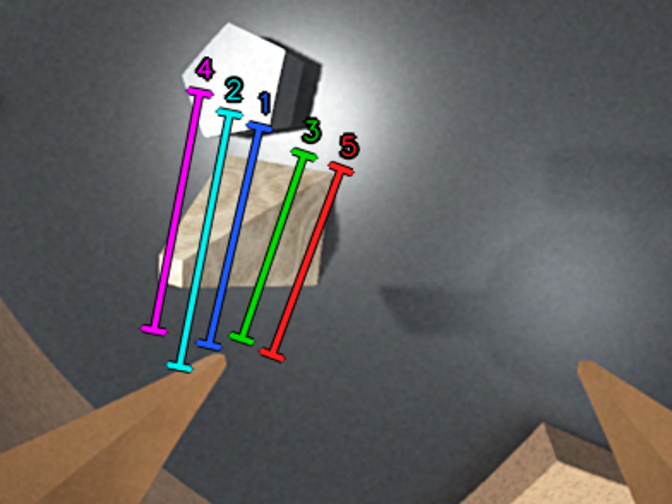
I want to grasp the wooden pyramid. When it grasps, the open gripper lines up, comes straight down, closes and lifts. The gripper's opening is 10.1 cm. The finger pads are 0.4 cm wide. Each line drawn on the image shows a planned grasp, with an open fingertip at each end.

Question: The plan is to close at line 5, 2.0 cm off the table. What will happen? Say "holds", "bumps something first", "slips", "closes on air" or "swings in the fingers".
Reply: slips
